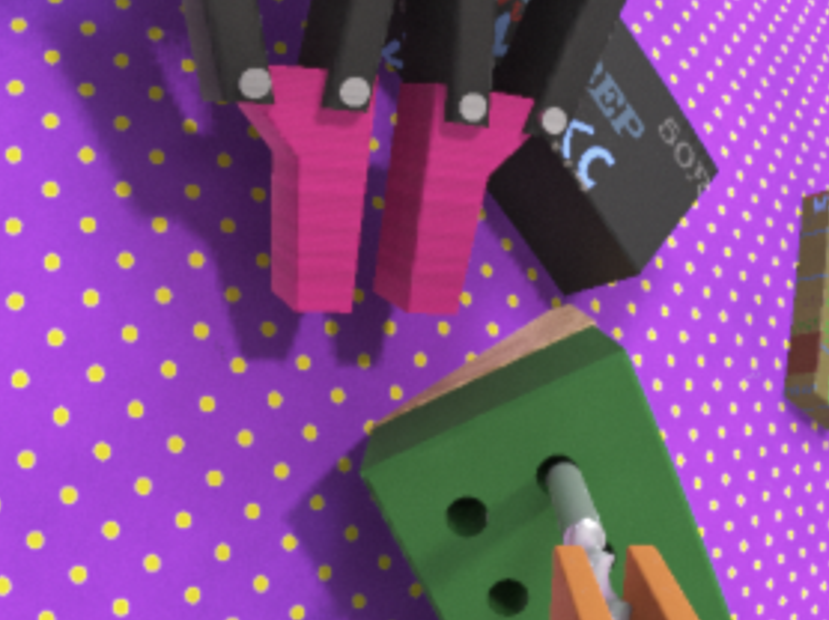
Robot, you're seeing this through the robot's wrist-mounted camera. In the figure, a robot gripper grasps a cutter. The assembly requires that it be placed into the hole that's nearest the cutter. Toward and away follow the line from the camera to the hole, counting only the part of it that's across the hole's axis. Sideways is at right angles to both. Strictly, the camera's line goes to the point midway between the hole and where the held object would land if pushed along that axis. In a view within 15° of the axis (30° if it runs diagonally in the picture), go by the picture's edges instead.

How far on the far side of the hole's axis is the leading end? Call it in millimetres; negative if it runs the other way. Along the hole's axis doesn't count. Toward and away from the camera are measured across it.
+0.5

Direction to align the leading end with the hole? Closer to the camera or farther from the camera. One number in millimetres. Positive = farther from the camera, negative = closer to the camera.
-0.5

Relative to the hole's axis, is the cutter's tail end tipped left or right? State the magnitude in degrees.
left, 2°

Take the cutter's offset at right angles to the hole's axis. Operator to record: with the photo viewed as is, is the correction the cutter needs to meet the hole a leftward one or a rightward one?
Leftward

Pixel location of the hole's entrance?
(557, 475)

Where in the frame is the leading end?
(564, 479)

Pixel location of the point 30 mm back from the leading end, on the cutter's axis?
(588, 553)

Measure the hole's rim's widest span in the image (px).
44 px

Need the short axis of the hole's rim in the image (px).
41 px

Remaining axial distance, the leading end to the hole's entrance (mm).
1.3 mm

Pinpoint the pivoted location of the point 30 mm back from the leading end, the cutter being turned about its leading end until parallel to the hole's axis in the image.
(597, 553)

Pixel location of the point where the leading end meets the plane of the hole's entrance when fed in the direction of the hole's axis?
(563, 476)
